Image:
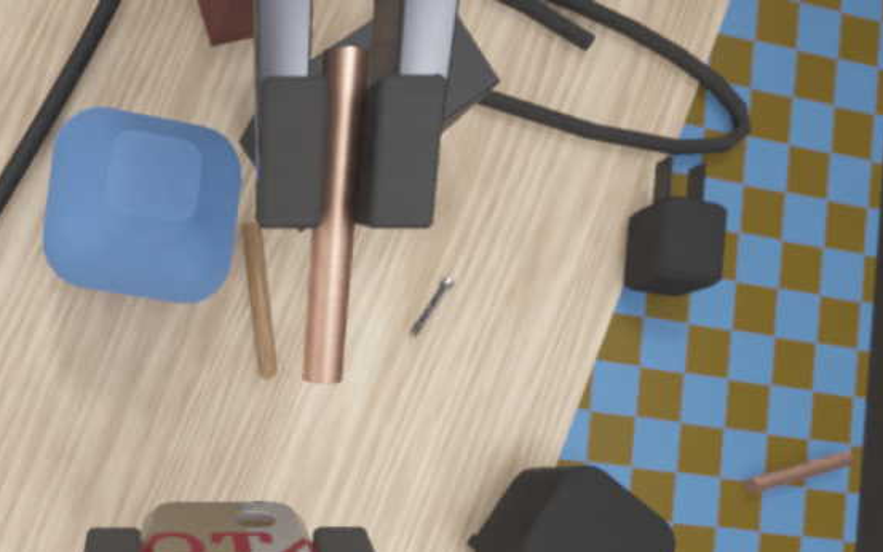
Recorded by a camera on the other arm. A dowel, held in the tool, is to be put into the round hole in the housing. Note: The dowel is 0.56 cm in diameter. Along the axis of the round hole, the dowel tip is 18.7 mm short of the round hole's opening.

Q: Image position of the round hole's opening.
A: (254, 518)
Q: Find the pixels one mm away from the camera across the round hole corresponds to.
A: 2.7
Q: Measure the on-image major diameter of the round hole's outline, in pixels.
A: 42 px
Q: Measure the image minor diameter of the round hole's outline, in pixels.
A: 16 px
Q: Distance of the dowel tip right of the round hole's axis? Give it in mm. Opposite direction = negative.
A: 8
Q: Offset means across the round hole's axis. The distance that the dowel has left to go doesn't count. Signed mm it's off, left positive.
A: -8 mm
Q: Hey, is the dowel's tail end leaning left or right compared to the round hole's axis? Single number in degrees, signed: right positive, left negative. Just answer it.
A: 1
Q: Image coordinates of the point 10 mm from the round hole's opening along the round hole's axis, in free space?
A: (257, 450)
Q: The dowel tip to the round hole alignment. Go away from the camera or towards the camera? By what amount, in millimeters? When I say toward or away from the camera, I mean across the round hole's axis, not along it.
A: Towards, 7 mm
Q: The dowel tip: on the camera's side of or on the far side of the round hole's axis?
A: Far side
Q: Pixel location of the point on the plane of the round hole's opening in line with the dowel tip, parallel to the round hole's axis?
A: (314, 504)
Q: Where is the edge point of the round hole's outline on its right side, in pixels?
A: (276, 519)
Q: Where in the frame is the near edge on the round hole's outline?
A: (253, 526)
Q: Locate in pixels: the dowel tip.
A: (322, 379)
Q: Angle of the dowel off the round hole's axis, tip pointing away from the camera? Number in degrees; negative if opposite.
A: 1
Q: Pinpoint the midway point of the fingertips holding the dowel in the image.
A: (334, 224)
